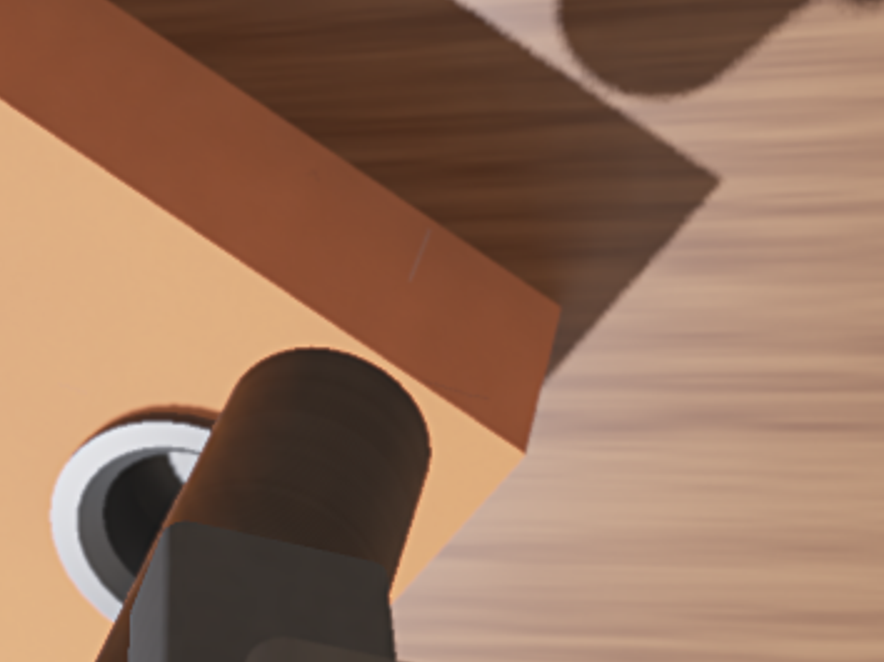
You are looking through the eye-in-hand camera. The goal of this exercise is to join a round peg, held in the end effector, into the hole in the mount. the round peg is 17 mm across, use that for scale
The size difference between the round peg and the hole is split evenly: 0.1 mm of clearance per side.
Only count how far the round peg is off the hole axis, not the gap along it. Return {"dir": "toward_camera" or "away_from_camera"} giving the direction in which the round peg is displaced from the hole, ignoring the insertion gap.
{"dir": "toward_camera"}

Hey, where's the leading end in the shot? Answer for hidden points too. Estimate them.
(331, 425)

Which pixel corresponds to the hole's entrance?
(183, 543)

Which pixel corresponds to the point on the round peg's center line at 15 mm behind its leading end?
(287, 533)

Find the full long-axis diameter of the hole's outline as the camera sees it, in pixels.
187 px

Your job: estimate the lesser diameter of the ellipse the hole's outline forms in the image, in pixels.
143 px

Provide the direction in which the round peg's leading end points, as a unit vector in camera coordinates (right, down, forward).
[0.28, -0.43, 0.86]

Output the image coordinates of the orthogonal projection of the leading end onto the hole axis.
(153, 605)

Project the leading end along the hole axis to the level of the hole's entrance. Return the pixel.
(356, 366)

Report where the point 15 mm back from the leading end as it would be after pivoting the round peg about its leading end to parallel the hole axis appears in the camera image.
(287, 533)

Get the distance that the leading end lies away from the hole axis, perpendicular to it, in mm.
27 mm
